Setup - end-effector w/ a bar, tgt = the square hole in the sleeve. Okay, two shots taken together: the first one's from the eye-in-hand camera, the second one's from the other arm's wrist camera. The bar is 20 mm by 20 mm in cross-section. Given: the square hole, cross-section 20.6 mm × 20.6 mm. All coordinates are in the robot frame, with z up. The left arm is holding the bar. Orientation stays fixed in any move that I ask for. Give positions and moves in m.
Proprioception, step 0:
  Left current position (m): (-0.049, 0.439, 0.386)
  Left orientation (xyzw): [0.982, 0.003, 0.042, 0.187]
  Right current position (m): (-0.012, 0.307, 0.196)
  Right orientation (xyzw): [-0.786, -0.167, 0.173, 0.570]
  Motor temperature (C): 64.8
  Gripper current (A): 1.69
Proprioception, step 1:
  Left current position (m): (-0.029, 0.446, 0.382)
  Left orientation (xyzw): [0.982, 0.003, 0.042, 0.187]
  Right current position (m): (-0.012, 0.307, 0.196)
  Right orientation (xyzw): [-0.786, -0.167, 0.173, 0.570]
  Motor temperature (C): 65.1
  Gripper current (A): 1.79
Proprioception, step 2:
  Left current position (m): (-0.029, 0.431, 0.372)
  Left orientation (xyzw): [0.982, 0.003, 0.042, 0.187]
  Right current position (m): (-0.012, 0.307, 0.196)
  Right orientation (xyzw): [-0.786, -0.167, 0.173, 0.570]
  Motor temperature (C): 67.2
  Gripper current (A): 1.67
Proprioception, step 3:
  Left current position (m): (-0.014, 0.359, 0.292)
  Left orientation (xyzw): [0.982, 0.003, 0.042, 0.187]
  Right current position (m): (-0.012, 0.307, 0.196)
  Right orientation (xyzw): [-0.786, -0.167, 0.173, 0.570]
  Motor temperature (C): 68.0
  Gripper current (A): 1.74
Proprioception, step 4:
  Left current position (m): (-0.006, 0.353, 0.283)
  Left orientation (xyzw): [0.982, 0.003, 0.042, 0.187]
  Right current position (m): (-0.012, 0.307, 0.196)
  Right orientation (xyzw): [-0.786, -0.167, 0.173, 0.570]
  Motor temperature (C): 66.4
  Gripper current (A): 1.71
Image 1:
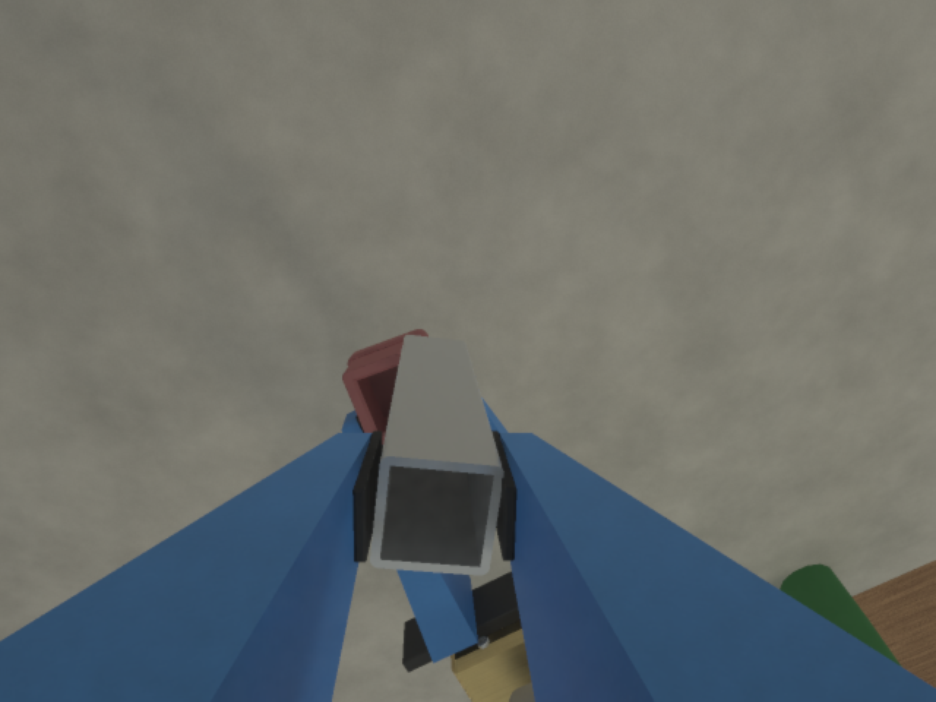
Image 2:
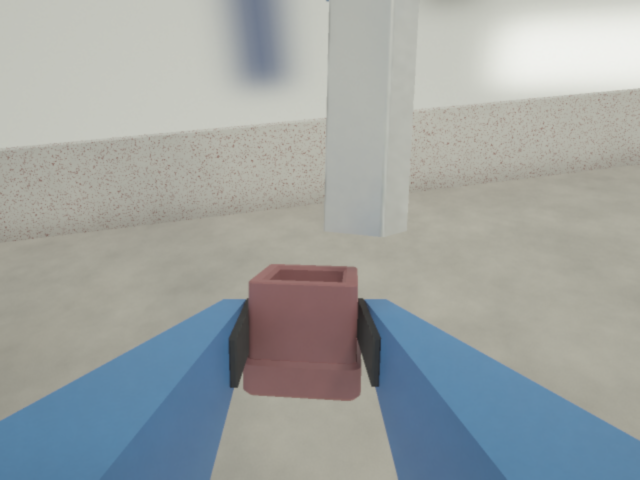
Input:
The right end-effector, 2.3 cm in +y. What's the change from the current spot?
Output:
(0.000, 0.023, 0.000)
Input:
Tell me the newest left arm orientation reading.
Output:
[0.982, 0.003, 0.042, 0.187]
